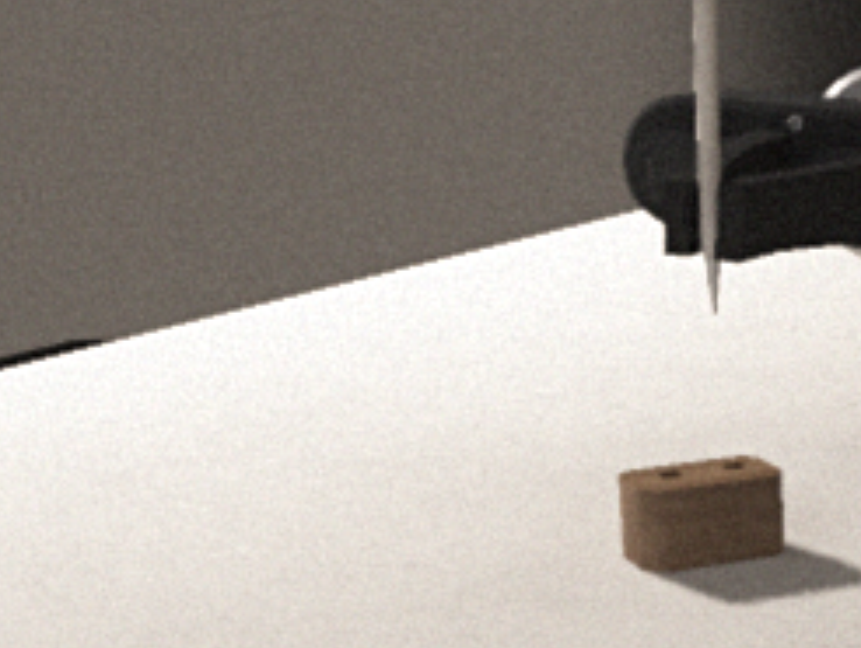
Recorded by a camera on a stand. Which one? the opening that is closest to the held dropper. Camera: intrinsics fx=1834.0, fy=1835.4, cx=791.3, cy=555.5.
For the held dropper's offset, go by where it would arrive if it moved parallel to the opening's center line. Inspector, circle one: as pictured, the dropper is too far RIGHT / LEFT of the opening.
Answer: Left

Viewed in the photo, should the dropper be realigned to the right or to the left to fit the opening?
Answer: Right
